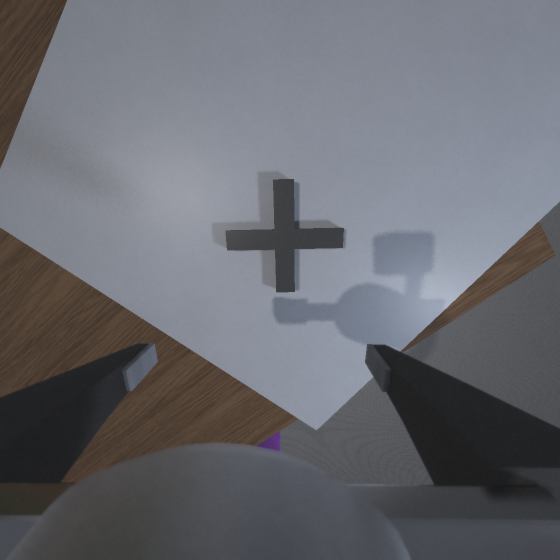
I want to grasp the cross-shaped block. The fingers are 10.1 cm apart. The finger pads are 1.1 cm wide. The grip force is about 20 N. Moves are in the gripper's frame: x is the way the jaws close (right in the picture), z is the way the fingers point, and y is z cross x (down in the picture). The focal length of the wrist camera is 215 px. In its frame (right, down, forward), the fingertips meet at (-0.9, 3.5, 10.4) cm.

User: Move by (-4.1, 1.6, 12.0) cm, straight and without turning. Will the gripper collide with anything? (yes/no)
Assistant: no

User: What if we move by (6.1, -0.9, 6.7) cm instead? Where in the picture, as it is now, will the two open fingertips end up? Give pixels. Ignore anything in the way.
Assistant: (282, 291) and (413, 291)

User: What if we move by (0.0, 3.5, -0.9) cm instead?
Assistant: (157, 425) and (365, 427)
